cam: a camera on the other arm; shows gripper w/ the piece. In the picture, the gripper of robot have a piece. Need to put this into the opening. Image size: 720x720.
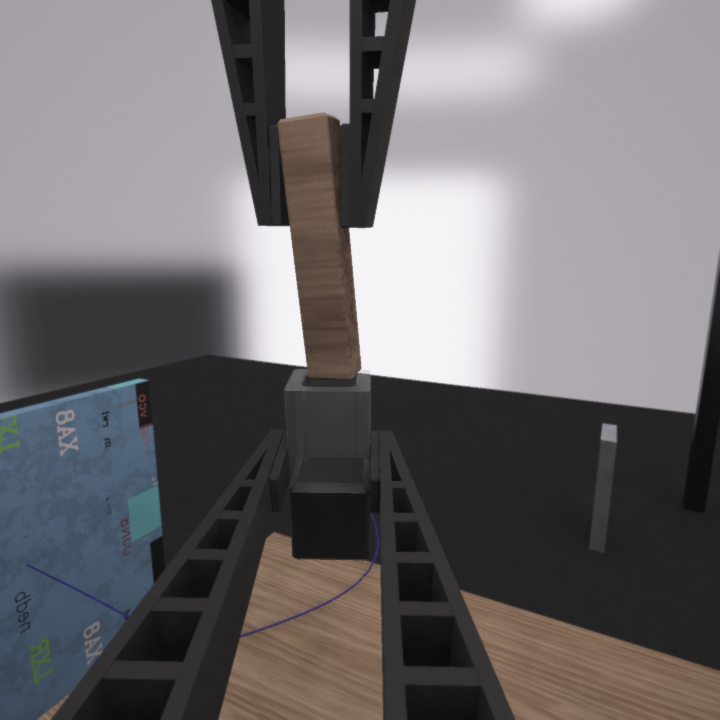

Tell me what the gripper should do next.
Swing the piece's tail end 5 degrees to the right, pivoting on its tip. Twist it 18 degrees anticlockwise, as seen from its tail end. Shift the piece 1.5 mm to the left and 1.4 mm nearer to the camera. Then push it straight in.
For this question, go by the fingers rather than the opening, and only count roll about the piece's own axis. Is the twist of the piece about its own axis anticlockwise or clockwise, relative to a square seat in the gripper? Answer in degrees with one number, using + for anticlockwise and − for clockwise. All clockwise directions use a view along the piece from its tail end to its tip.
-6
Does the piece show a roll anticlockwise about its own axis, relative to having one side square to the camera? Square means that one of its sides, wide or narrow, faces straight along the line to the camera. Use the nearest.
no
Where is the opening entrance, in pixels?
[329, 379]
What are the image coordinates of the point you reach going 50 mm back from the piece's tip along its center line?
[314, 176]
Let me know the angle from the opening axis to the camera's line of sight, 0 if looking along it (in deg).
71 degrees
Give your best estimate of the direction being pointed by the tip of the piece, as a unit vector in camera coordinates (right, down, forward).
[0.09, 0.95, 0.28]
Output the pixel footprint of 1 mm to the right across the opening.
3.8
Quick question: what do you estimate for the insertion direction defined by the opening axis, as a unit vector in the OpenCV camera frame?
[0.00, 0.96, 0.28]
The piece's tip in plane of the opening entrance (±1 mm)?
yes
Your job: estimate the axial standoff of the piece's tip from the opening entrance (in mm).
0.7 mm
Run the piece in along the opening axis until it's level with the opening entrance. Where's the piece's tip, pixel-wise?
[335, 377]
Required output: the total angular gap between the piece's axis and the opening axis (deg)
5 degrees
